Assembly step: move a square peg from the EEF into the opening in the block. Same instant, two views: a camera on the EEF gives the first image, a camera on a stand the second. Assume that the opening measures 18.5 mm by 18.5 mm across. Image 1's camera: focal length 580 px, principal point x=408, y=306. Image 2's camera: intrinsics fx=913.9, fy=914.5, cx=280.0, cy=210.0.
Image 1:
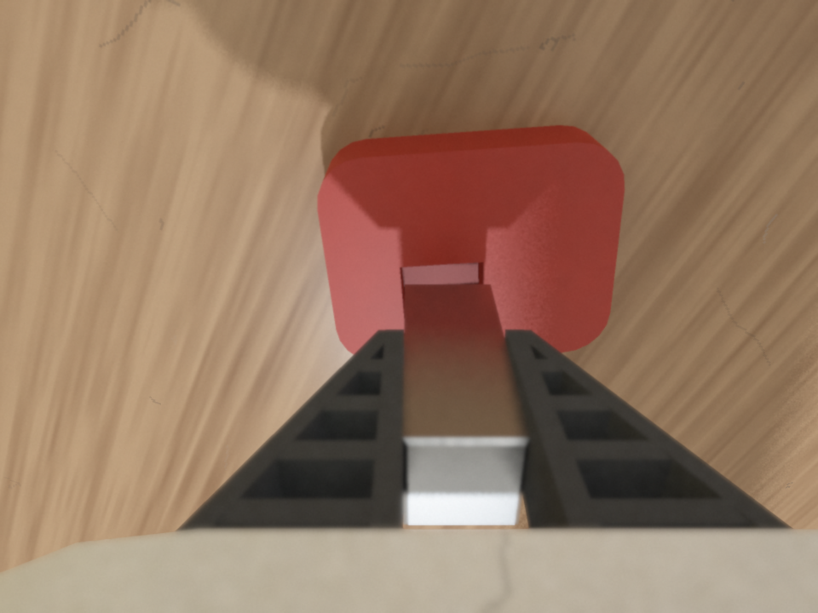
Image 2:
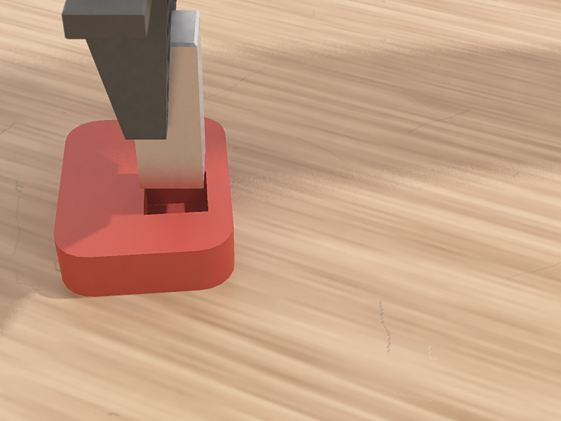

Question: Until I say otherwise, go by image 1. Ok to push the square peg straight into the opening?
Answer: No. Roll the square peg 4.0° anticlockwise, as seen from its back end. Then guide it straight in.
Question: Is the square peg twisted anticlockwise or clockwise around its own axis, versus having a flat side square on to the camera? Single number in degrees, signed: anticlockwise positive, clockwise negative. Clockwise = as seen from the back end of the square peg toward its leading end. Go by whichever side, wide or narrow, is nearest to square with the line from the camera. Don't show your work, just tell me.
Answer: -7.0
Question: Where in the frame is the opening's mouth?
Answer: x=443, y=301
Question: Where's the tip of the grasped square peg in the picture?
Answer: x=446, y=319
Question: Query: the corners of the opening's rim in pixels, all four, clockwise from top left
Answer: x=399, y=267, x=483, y=262, x=484, y=333, x=405, y=337
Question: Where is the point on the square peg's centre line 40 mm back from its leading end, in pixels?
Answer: x=460, y=451
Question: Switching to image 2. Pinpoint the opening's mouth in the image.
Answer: x=175, y=192
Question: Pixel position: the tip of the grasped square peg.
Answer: x=173, y=170
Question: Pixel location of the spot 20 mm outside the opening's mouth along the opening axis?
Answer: x=171, y=137
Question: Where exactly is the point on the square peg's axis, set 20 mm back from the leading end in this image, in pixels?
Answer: x=169, y=113
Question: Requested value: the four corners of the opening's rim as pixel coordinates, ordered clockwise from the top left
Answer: x=144, y=174, x=205, y=171, x=208, y=211, x=143, y=214
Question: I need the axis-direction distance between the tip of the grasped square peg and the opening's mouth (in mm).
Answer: 8.1 mm
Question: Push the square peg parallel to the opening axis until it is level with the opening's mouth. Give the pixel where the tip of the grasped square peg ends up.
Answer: x=175, y=192
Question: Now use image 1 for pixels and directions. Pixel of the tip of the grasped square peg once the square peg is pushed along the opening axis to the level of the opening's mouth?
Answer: x=444, y=301
